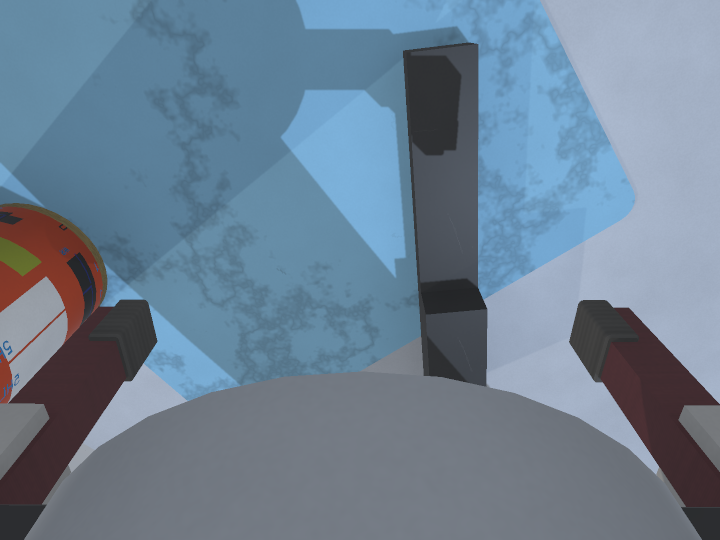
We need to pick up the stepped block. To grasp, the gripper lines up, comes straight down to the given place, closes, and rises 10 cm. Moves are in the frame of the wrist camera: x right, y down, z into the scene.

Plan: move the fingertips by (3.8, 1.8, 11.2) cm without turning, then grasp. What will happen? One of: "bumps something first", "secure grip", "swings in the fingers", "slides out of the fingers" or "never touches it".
secure grip

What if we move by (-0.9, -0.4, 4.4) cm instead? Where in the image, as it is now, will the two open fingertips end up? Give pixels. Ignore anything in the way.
(184, 296) and (490, 296)

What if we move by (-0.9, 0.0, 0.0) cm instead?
(116, 321) and (535, 321)
